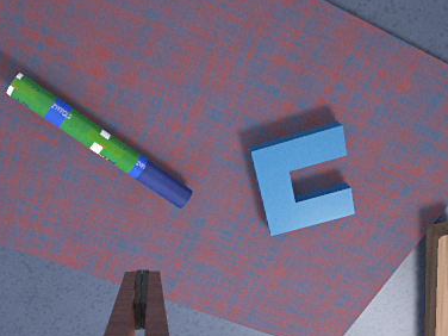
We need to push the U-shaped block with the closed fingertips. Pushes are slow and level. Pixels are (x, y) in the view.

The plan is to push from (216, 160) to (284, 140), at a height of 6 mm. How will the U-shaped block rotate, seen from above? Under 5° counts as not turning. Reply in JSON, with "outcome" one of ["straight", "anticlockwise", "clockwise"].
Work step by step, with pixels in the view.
In the view, it goes mostly right.
The center of mass is at (297, 182).
The push's line passes above the center of mass.
Pushing right, above the center of mass, turns it clockwise.
Answer: {"outcome": "clockwise"}
